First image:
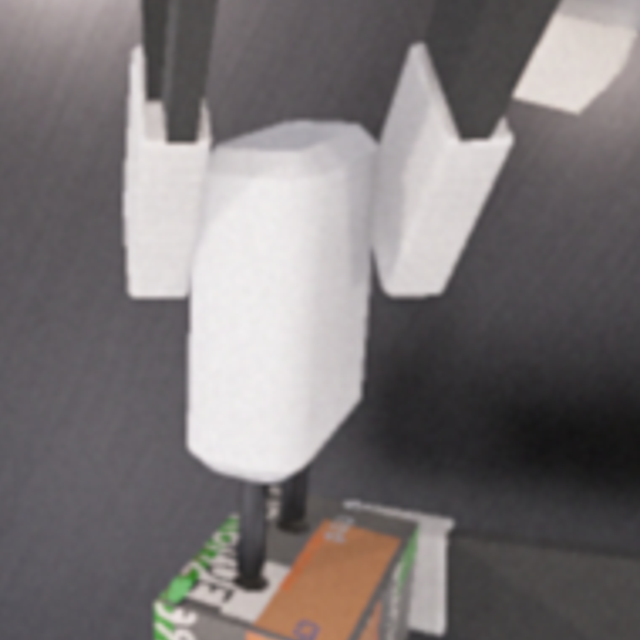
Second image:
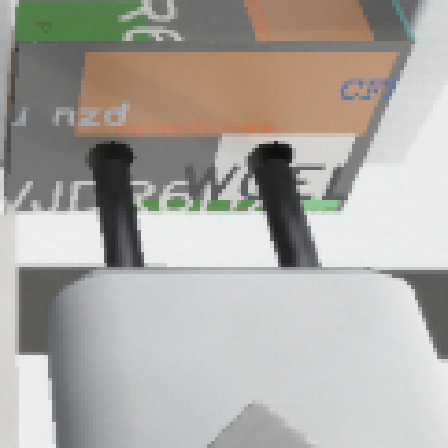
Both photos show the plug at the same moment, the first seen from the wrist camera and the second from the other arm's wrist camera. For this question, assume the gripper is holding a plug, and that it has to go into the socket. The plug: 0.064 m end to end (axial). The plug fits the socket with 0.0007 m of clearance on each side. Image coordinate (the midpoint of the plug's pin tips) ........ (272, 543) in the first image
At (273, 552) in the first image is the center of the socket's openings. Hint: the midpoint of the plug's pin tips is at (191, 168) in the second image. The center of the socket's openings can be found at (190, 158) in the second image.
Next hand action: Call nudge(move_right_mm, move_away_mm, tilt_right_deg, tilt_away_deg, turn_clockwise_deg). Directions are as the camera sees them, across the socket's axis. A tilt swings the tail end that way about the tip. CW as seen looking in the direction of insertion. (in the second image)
nudge(0.1, -0.2, 0, 0, 0)

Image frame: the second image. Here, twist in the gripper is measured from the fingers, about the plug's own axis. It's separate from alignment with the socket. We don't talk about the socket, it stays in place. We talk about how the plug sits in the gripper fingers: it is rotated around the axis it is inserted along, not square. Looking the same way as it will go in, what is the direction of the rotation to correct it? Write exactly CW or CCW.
CCW

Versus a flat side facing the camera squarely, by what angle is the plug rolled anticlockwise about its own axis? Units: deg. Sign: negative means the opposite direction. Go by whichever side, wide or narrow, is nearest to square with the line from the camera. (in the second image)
-18.2

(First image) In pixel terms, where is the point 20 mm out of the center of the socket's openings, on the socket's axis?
(280, 437)

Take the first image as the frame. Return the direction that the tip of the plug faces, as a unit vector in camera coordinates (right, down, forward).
[0.01, 0.95, 0.31]

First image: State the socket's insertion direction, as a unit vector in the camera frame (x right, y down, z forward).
[0.01, 0.95, 0.31]

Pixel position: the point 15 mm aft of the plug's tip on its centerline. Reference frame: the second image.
(213, 270)

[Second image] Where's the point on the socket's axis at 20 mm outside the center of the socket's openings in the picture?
(220, 295)

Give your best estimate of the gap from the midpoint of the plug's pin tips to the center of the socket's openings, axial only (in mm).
1

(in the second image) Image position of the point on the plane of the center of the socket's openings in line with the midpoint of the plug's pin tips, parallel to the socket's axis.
(189, 159)

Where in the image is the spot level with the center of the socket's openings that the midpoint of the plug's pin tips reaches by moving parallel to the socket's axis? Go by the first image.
(271, 552)

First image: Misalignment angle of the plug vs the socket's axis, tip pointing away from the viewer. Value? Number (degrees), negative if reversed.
0.0
